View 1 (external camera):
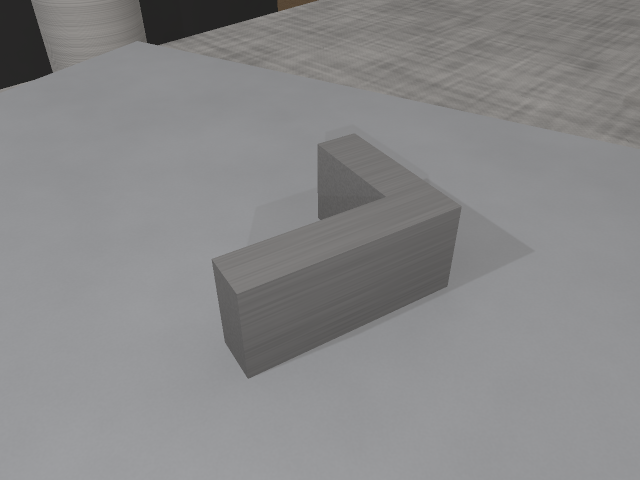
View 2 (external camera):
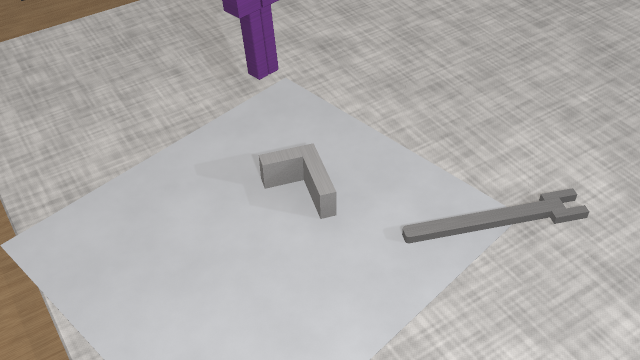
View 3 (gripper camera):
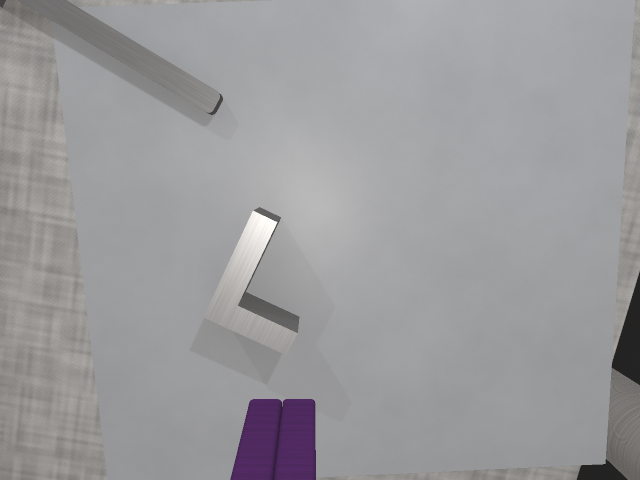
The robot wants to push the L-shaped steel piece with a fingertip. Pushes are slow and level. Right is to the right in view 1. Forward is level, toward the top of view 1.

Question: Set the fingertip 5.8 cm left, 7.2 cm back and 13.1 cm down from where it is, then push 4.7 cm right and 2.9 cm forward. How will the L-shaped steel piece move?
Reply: It slides along with almost no turn.
